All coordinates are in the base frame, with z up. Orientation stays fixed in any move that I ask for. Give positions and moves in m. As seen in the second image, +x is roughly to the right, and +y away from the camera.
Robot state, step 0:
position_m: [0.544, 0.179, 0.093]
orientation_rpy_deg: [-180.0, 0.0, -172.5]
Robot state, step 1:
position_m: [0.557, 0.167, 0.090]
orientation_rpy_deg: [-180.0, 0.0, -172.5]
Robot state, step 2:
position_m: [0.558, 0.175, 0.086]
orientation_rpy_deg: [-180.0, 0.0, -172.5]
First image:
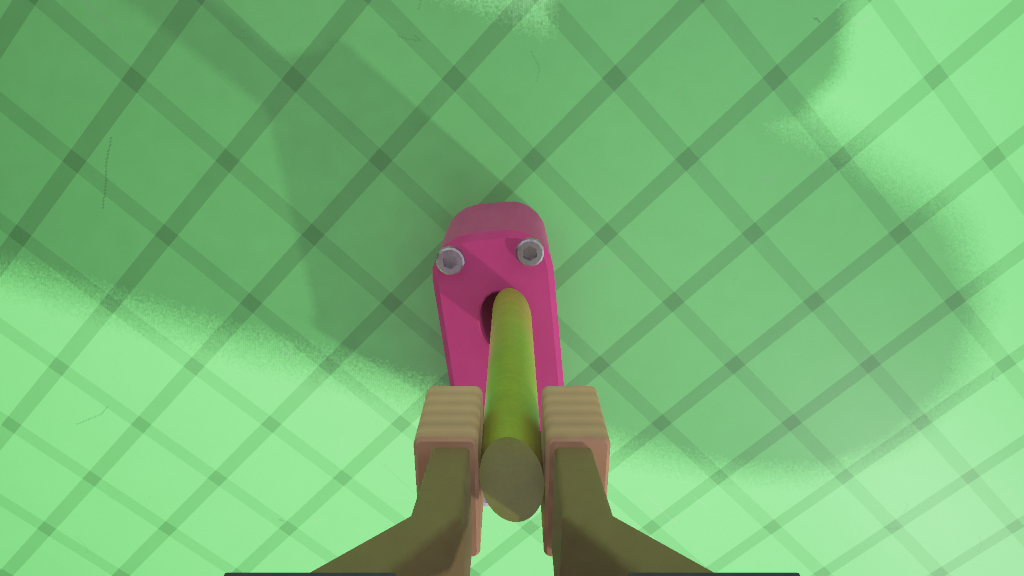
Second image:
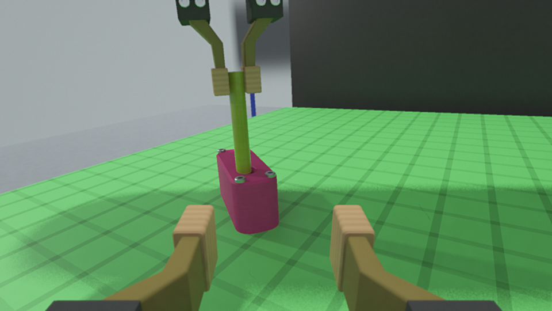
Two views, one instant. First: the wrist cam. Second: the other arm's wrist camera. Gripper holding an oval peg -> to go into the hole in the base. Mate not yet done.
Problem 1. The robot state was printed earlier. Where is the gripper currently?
[0.558, 0.175, 0.086]
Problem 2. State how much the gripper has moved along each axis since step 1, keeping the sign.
[0.001, 0.008, -0.004]
